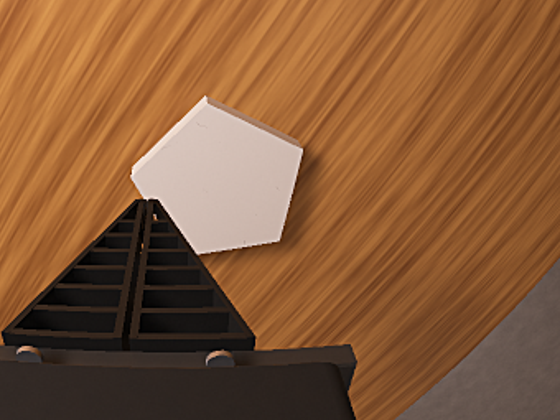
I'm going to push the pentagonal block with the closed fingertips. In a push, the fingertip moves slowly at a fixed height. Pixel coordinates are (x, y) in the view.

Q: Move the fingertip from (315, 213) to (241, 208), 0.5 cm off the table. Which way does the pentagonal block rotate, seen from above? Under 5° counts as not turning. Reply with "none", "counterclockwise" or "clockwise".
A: clockwise
